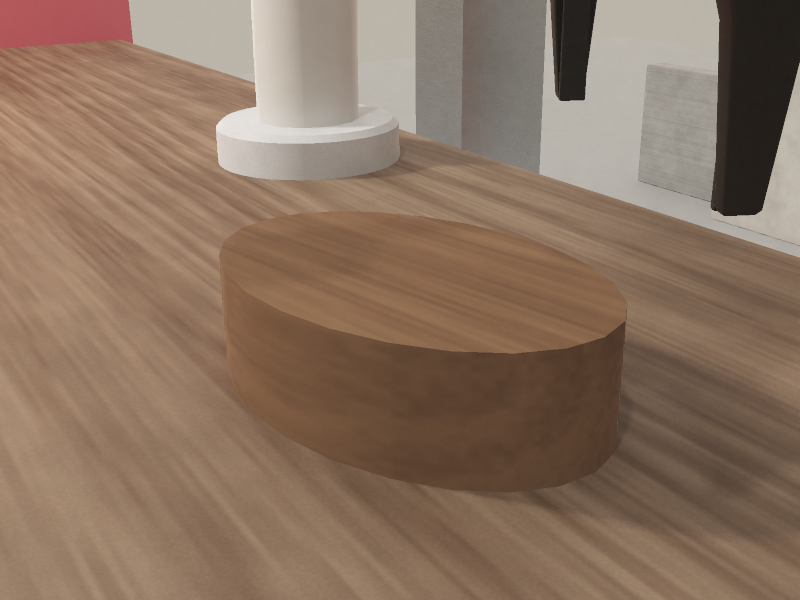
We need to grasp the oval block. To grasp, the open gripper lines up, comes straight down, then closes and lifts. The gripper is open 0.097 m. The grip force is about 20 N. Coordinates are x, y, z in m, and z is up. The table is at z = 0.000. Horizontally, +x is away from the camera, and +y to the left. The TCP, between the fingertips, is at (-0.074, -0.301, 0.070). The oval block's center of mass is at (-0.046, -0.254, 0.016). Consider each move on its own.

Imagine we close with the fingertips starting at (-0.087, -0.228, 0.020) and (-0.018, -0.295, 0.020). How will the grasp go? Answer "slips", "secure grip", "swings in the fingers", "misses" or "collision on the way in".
secure grip

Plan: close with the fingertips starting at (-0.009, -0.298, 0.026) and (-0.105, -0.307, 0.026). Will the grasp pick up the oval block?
No.

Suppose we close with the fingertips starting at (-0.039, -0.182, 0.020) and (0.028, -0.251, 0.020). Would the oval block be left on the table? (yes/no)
yes

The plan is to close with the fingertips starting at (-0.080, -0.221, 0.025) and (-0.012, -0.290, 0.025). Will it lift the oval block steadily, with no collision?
Yes

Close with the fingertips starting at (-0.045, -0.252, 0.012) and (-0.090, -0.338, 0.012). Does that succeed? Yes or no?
No

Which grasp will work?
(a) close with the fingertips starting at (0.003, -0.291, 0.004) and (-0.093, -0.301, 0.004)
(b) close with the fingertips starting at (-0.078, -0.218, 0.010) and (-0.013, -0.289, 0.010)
(b)

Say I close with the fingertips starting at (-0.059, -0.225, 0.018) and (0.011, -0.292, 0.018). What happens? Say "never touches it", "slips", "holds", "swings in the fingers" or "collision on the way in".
collision on the way in

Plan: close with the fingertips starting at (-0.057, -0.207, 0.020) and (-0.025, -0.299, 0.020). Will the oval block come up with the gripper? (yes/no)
yes

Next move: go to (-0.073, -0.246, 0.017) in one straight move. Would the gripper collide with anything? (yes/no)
yes

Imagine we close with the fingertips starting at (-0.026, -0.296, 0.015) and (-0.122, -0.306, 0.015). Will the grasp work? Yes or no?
No
